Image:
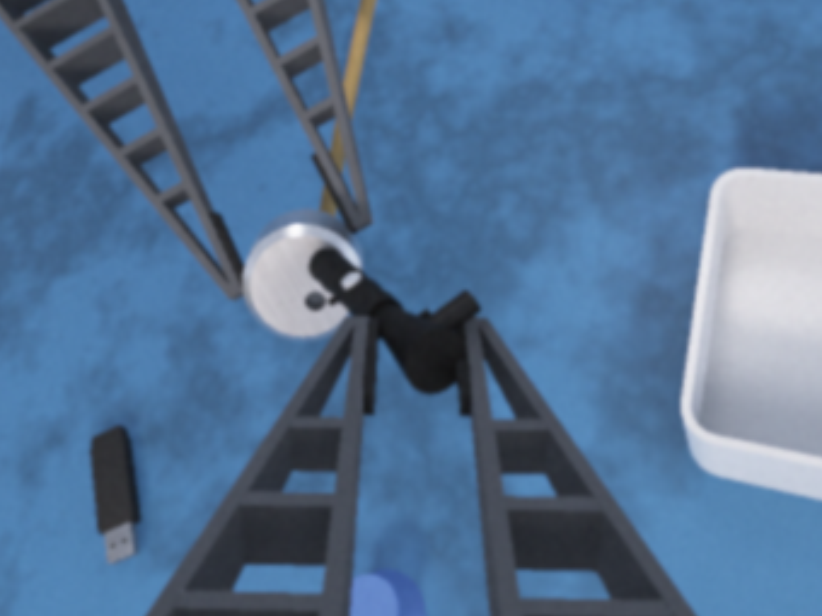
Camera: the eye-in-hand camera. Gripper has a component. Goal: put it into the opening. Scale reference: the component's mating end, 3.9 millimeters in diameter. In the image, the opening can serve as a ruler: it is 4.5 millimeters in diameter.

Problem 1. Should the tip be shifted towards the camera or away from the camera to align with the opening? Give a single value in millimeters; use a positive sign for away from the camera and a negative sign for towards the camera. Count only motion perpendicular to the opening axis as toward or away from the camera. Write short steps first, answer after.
Tip at [318, 258], opening at [315, 301]
Gap along the axis ≈ 2.4 mm
Pushed straight in, it lands at [318, 255]
Its miss has a component of 45.9 px towards the camera
Scale that way ≈ 4.57 px/mm
Offset = 45.9 / 4.57 = 10.0 mm
So: 10.0
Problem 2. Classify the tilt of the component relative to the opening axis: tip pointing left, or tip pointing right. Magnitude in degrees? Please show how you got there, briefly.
Tip at [318, 258]
50 mm back along its center line: [420, 347]
If it were straight, that would be at [307, 353]
The difference has a component of 112.4 px right
At about 6.56 px/mm, that's 112.4 / 6.56 = 17.1 mm
Its rear end leans asin(17.1 / 50) = 20° that way, so its tip points left
So: Left, 20°
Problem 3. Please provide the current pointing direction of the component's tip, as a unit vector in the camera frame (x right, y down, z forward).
[-0.36, -0.17, 0.92]
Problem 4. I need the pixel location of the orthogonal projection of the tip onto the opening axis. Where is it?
[315, 305]
